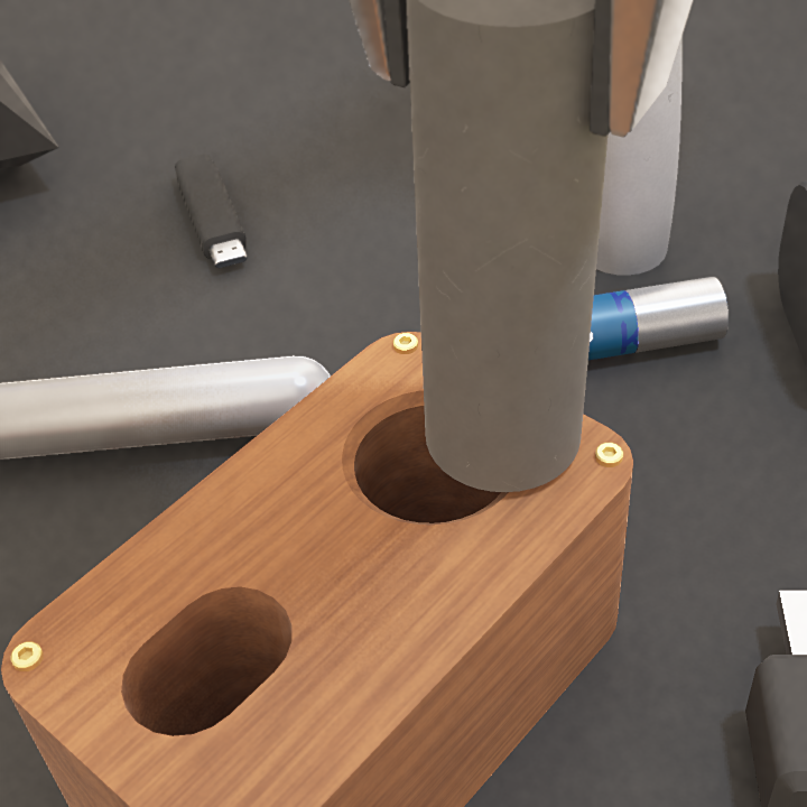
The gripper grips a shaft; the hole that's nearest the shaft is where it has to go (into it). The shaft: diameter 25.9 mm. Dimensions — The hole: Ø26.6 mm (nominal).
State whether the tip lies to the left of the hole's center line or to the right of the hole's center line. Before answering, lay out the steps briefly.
Tip at (502, 432), hole at (432, 453)
Gap along the axis ≈ 2.0 mm
Pushed straight in, it lands at (502, 440)
Its miss has a component of 70.9 px to the right
Scale that way ≈ 5.98 px/mm
Offset = 70.9 / 5.98 = 11.9 mm
Answer: right
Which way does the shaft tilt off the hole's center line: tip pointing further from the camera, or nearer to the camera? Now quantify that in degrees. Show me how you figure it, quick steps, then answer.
If it were straight, the shaft would be seen about 43° from end-on
It's seen about 43° from end-on
Its upper end leans 43 - 43 = 0°
Answer: 0°
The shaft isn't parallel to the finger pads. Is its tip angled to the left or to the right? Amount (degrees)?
2° left
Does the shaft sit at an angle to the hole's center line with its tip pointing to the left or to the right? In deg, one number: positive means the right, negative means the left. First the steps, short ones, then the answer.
Tip at (502, 432)
50 mm back along its center line: (508, 186)
If it were straight, that would be at (500, 185)
The difference has a component of 7.4 px to the right
At about 7.27 px/mm, that's 7.4 / 7.27 = 1.0 mm
Its upper end leans asin(1.0 / 50) = 1° that way, so its tip points to the left
Answer: -1
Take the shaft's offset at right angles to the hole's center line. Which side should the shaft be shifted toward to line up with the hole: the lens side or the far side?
the lens side
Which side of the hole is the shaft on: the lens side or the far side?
the far side
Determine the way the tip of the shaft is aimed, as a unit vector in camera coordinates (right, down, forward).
[0.04, 0.70, 0.72]
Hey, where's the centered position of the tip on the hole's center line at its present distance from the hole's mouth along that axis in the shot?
(431, 445)
